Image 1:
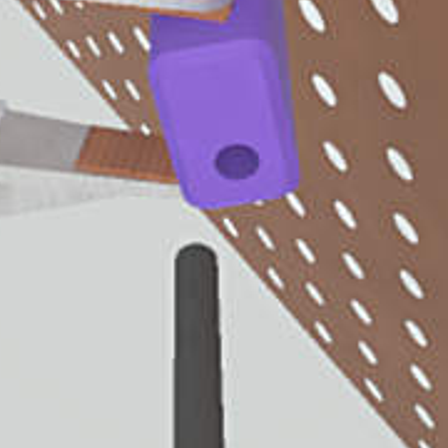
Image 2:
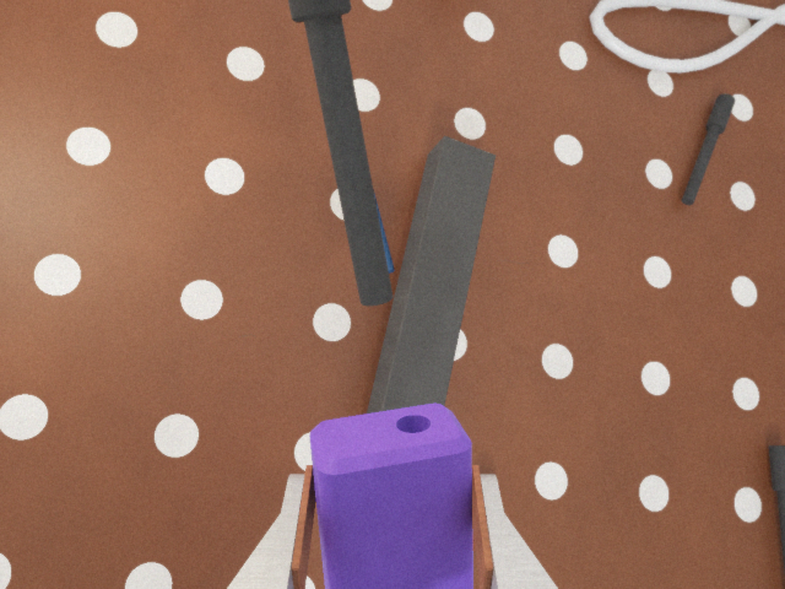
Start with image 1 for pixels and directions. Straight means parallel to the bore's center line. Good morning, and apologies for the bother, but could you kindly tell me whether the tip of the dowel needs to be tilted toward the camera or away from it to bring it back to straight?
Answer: Toward
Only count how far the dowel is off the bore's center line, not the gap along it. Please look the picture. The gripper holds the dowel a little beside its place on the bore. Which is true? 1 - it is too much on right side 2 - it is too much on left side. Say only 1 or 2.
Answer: 2
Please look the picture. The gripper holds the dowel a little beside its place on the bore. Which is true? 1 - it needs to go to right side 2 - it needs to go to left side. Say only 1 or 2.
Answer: 1
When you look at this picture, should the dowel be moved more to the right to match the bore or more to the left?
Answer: right
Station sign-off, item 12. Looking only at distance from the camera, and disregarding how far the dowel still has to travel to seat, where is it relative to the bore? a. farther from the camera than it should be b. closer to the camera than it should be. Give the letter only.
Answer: b
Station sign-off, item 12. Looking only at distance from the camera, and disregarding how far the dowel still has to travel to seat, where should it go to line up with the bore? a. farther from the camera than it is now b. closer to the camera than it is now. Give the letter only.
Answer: a
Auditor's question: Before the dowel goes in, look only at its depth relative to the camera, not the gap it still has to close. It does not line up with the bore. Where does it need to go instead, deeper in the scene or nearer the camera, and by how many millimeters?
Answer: Deeper in the scene, 6 mm
